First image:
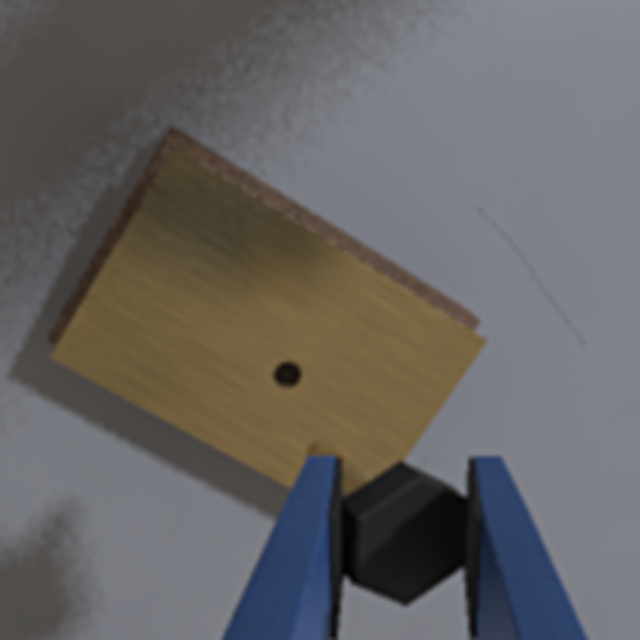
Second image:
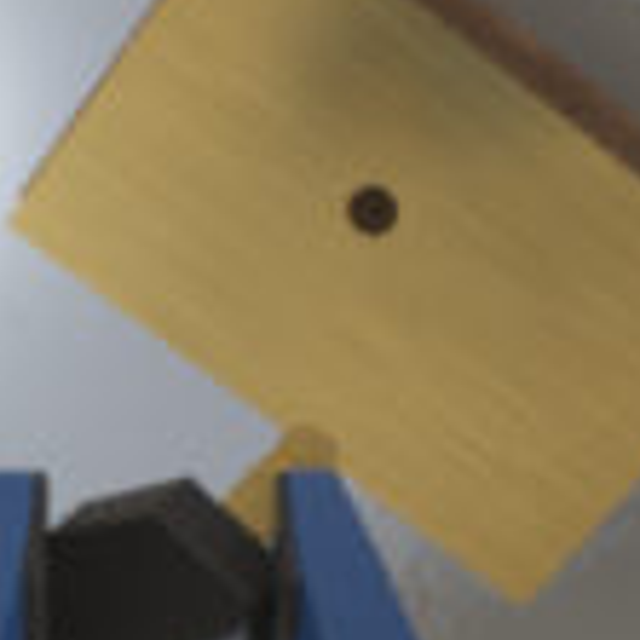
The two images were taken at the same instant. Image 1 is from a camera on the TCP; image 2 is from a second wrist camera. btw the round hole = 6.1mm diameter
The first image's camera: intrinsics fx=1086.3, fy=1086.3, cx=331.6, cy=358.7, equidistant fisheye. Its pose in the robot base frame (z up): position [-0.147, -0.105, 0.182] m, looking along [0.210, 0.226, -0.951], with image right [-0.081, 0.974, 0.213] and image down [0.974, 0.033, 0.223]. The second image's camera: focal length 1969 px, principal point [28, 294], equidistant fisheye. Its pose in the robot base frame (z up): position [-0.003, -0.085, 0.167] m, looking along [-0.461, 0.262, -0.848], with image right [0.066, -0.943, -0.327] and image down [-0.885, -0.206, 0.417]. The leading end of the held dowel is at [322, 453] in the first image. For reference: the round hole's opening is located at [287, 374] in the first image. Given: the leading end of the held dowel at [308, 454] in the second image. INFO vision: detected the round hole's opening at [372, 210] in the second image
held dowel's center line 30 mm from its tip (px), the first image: [401, 532]
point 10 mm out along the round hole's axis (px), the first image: [292, 391]
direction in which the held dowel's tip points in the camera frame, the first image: [-0.38, -0.29, 0.88]
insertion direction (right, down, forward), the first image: [-0.15, -0.32, 0.93]
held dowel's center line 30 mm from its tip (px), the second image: [165, 601]
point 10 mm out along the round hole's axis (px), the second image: [363, 237]
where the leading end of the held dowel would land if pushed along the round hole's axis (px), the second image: [373, 260]
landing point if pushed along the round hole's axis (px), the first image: [285, 348]
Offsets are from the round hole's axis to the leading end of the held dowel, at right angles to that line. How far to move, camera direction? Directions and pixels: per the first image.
5.8 mm away from the camera.
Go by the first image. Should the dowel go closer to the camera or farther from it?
Farther
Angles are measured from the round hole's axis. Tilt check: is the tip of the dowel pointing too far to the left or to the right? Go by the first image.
left
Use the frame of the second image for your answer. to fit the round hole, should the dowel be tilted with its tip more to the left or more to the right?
left
